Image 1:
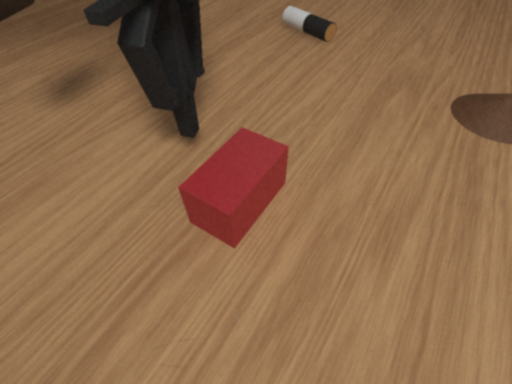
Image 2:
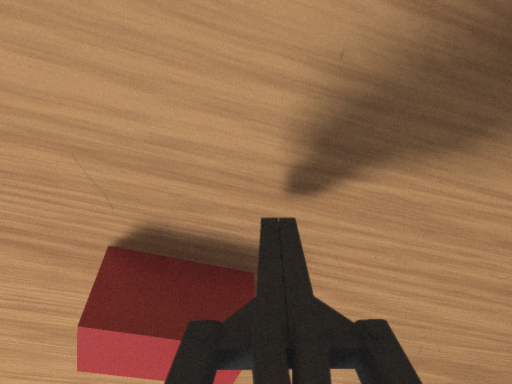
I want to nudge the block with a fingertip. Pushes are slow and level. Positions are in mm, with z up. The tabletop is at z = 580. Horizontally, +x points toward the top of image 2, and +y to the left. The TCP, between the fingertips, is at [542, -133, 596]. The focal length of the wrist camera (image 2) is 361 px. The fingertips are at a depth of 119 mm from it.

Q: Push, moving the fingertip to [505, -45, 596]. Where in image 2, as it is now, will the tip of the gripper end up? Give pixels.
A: [48, 297]

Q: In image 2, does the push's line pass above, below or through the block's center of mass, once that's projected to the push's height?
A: Above it

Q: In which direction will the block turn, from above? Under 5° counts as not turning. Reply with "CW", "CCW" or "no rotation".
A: CCW
